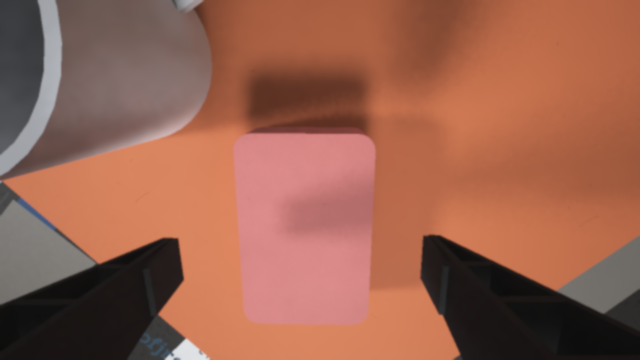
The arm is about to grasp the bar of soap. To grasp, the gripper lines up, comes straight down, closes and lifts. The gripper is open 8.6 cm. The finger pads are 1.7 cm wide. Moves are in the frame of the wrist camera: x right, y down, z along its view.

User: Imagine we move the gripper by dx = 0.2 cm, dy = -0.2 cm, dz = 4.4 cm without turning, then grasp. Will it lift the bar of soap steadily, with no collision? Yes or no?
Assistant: Yes

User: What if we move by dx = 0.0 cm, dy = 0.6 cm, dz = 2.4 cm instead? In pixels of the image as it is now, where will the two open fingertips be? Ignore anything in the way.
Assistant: (205, 258) and (403, 256)

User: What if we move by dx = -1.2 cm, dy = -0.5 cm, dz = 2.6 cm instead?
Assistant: (180, 233) and (375, 231)

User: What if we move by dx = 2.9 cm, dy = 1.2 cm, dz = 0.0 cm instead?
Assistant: (263, 291) and (503, 289)

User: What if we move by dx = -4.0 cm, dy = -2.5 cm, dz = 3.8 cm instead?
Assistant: (132, 186) and (311, 184)

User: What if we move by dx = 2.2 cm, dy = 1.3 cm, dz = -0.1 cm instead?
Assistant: (241, 297) and (484, 295)

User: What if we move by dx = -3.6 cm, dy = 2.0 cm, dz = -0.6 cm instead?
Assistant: (72, 319) and (321, 318)

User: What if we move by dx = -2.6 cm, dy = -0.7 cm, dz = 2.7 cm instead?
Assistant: (149, 229) and (343, 227)
